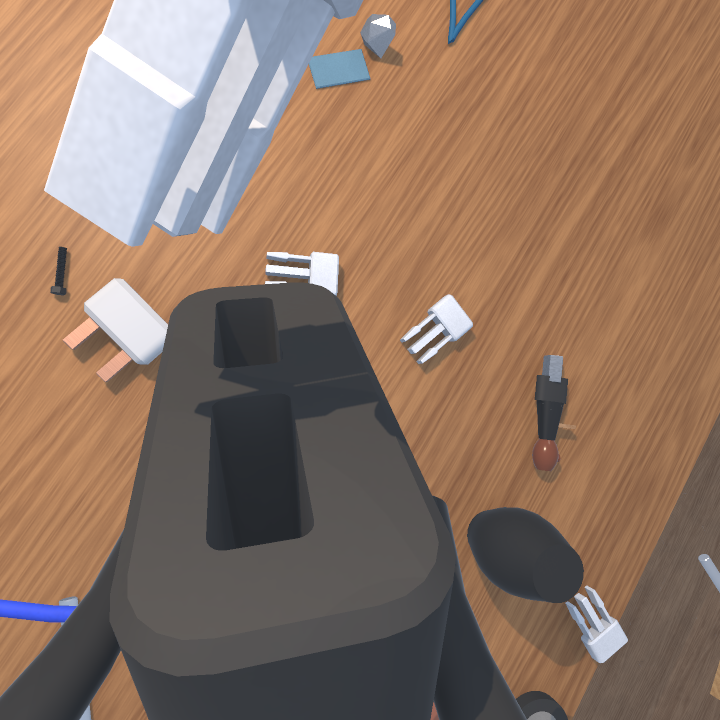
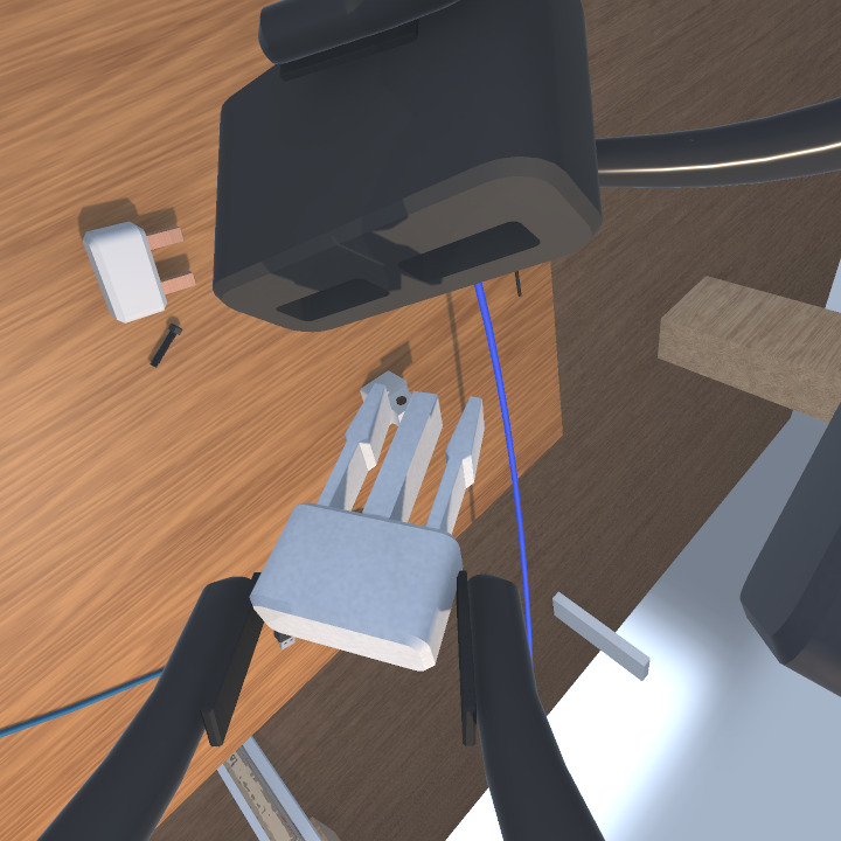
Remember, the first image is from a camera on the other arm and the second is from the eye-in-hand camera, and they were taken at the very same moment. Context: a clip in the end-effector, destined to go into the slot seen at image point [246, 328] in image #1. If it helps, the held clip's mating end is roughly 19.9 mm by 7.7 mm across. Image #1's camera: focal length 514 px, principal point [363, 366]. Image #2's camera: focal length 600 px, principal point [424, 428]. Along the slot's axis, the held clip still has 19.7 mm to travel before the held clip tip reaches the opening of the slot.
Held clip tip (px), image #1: [149, 215]
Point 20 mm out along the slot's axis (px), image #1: [229, 177]
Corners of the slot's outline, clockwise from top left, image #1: [216, 300], [271, 296], [284, 362], [213, 369]
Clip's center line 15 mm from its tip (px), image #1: [221, 55]
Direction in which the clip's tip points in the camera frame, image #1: [-0.53, 0.78, 0.33]
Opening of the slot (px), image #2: [331, 301]
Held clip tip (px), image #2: [429, 406]
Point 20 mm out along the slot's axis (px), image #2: [330, 415]
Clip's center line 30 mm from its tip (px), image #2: [363, 573]
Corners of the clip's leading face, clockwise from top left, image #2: [373, 383], [482, 397], [484, 430], [382, 414]
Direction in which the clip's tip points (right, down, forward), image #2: [0.29, -0.76, 0.59]
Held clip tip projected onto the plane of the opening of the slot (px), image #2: [426, 292]
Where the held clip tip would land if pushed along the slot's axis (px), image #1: [184, 393]
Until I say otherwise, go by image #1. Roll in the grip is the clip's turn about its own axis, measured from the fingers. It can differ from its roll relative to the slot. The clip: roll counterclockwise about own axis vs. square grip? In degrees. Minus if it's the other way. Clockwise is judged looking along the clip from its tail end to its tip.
6
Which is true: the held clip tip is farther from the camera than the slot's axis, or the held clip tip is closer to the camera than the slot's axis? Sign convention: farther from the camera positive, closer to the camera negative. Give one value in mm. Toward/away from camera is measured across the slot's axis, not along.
-14.3
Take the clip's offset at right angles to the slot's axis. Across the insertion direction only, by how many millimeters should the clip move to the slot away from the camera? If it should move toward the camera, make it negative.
+14.3 mm
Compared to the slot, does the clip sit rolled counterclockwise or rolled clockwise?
Clockwise
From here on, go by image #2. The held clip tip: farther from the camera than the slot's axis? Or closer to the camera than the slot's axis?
Closer
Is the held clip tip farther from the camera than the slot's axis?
No
